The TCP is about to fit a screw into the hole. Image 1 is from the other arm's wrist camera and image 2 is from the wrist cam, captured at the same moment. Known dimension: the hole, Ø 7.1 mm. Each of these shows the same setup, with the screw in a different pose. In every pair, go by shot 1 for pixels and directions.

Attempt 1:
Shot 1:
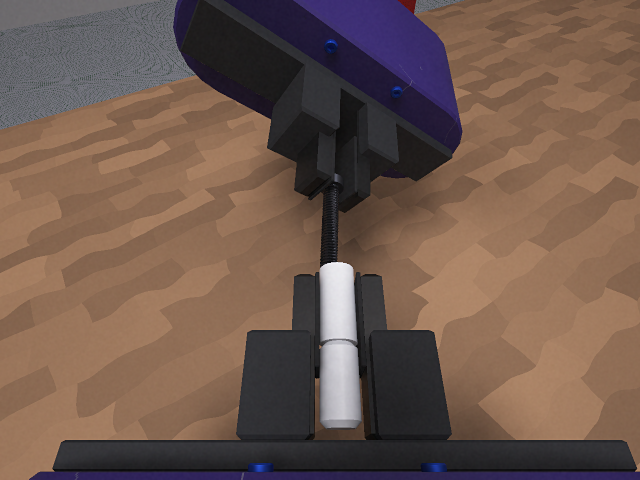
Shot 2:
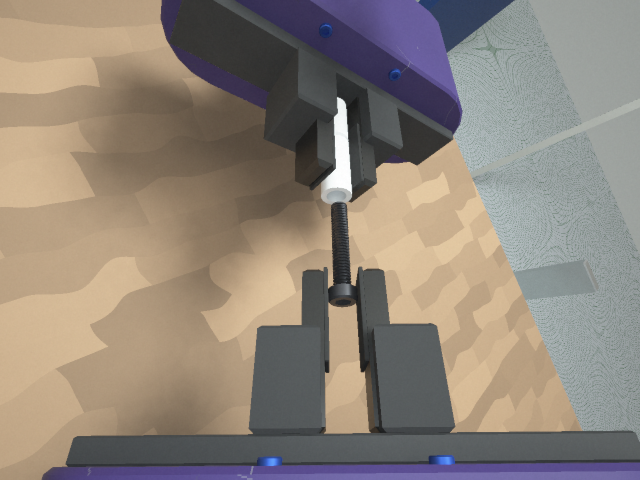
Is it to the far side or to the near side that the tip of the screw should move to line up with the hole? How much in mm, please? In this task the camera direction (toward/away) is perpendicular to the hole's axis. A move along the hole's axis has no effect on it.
Near side, 2.0 mm

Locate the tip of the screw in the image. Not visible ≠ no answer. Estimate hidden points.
(328, 267)

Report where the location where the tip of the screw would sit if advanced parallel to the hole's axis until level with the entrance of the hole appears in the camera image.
(328, 273)

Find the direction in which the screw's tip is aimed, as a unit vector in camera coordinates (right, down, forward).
[-0.04, 0.87, -0.49]

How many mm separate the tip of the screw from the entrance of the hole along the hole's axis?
2.0 mm

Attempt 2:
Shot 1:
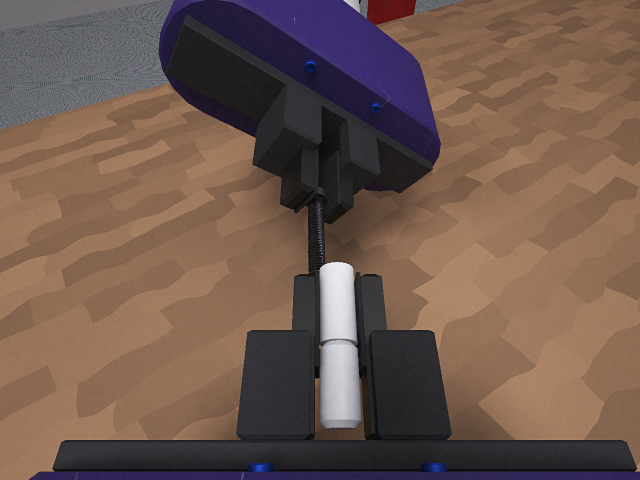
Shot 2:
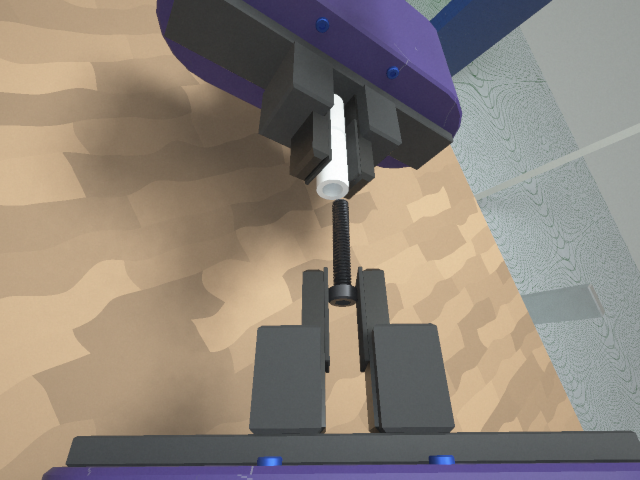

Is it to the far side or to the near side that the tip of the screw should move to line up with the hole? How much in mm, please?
Near side, 4.1 mm

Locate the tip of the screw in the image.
(317, 275)

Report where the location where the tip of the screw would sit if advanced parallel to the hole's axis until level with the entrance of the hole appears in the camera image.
(317, 276)

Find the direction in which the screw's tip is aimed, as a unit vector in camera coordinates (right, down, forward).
[0.02, 0.81, -0.58]

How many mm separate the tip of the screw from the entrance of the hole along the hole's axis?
0.3 mm

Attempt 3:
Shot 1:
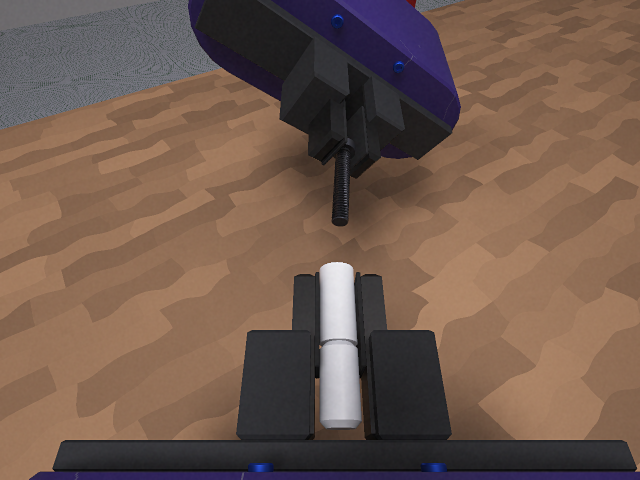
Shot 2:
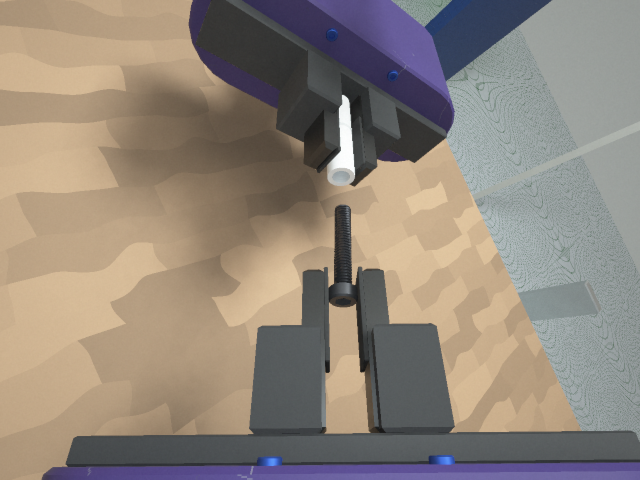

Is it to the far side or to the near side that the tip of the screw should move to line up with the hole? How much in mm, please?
Far side, 1.9 mm

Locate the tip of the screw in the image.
(339, 222)

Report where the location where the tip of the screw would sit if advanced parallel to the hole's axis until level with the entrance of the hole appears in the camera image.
(341, 267)

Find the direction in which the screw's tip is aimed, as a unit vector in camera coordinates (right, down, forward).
[-0.07, 0.86, -0.51]

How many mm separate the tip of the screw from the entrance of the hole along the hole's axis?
17.6 mm
